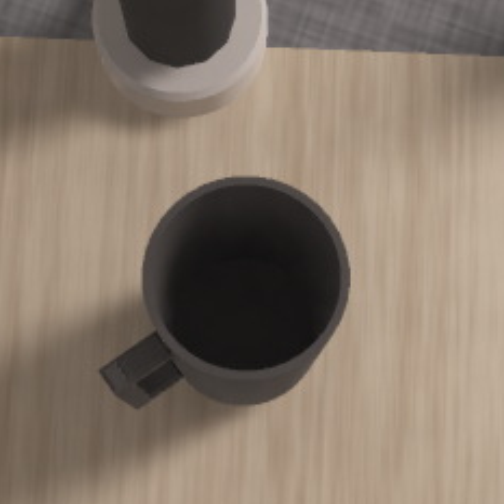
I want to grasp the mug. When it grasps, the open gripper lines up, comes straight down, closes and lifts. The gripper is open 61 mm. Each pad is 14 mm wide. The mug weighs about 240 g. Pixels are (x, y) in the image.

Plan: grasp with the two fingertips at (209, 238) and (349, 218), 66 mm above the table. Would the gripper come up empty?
Yes.
